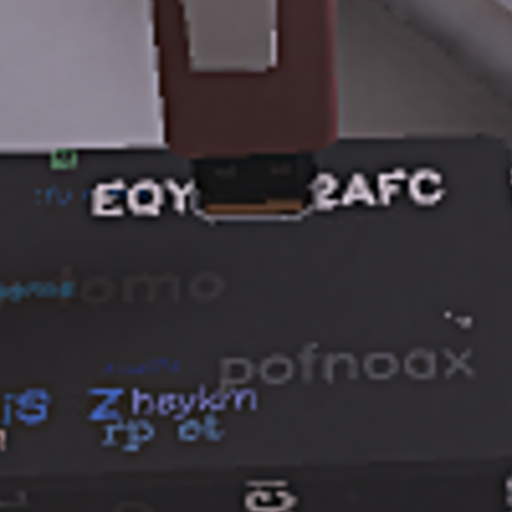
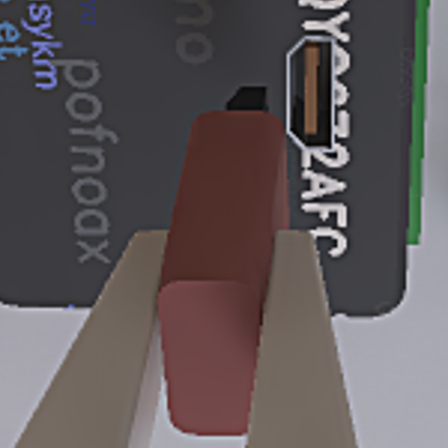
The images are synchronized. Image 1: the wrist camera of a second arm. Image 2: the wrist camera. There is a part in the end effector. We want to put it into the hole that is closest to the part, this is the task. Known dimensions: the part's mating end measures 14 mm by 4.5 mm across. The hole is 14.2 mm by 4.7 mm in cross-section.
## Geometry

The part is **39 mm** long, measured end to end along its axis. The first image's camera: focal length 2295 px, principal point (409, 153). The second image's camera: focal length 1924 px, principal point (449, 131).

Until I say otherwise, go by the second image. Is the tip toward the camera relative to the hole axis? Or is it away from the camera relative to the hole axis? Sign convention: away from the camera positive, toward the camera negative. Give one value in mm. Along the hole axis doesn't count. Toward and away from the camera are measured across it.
1
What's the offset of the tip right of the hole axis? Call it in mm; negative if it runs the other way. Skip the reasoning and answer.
-6
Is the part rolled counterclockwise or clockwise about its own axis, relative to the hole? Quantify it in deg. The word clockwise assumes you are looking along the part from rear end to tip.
counterclockwise, 2°
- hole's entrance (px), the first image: (255, 203)
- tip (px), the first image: (255, 183)
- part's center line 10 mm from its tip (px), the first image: (250, 119)
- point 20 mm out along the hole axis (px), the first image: (244, 78)
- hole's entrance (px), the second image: (310, 94)
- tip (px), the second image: (249, 139)
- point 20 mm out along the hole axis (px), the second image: (299, 188)
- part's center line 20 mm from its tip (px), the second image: (232, 244)
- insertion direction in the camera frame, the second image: [0.00, -0.51, 0.86]
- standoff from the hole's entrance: 9 mm
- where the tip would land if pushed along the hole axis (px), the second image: (256, 97)
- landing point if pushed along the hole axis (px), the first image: (260, 240)
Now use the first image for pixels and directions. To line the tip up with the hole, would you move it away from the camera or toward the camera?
away
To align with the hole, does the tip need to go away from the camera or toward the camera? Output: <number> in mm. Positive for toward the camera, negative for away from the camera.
-6
